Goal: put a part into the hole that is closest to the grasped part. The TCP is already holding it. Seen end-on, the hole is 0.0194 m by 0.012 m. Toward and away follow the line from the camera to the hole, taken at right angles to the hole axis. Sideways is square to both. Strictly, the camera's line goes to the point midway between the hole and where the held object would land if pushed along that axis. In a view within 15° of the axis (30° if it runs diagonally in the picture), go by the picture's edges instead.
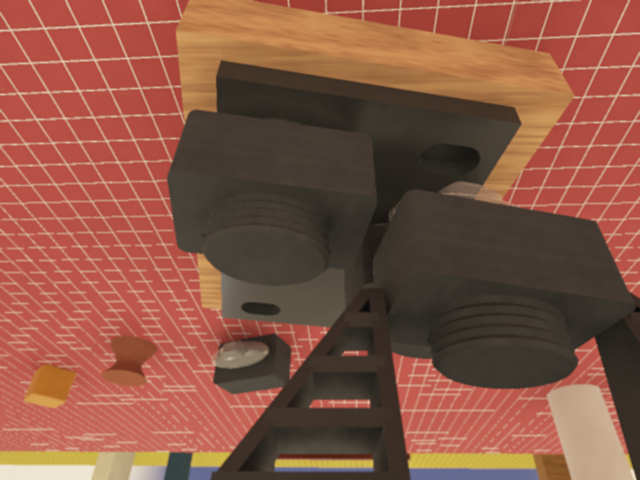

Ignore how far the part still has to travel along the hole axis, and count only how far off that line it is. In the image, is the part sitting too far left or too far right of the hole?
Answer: Right

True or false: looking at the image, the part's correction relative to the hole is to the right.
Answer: False

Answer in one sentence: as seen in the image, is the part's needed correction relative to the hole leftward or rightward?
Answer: Its needed correction is leftward.

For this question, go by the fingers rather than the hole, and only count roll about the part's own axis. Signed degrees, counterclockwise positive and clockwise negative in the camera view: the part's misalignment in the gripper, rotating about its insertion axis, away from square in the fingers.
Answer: -10°

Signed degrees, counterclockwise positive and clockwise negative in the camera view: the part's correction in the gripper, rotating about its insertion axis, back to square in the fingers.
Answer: 10°

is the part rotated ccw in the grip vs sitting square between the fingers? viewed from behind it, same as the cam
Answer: no

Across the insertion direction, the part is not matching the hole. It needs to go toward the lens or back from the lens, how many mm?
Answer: Back from the lens, 3 mm.

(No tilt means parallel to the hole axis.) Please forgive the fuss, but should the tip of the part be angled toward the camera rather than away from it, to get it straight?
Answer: Yes

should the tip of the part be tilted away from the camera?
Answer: no

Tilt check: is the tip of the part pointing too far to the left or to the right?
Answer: right
